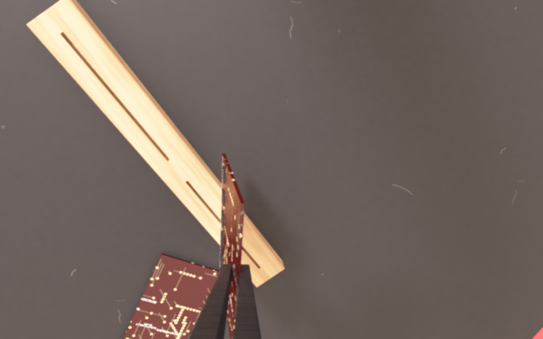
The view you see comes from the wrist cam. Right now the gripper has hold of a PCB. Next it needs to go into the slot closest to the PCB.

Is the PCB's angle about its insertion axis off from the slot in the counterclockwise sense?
No.
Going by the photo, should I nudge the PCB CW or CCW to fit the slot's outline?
Nudge it 37° CCW.
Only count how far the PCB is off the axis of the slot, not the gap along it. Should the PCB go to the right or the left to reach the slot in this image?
The right
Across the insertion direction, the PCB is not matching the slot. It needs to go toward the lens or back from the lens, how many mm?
Back from the lens, 15.2 mm.
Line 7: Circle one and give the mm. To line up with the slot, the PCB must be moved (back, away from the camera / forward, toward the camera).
Back, away from the camera, 15.2 mm
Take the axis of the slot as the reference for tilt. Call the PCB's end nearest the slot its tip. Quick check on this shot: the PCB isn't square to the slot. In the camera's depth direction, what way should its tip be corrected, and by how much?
Away from the camera, 4°
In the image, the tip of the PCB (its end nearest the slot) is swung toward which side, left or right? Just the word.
left
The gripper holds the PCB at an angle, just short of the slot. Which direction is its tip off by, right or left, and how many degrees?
Left, 5 degrees
